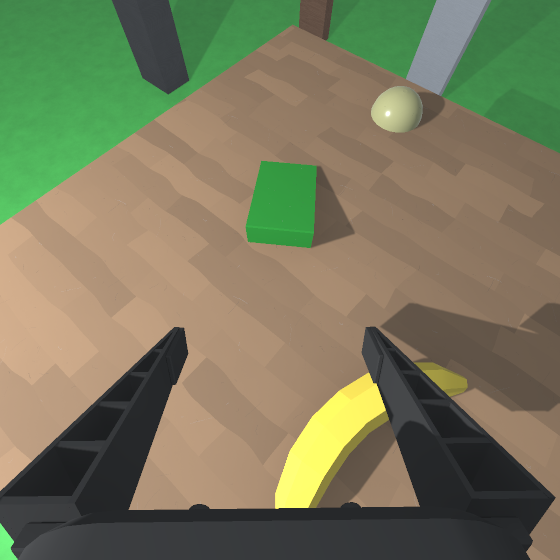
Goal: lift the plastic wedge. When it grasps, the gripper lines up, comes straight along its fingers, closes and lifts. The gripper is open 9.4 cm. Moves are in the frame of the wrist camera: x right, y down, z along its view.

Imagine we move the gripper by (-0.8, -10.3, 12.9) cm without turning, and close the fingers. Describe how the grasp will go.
It's held firmly, and lifts cleanly.

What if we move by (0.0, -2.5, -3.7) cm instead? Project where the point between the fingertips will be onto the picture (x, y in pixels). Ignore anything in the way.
(273, 298)

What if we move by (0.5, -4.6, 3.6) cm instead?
(284, 258)

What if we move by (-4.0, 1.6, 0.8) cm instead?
(204, 365)

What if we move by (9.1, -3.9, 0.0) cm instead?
(445, 266)

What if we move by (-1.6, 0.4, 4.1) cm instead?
(252, 334)

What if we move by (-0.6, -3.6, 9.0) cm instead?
(269, 274)

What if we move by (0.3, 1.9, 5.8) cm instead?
(281, 350)

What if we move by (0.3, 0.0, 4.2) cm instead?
(281, 327)
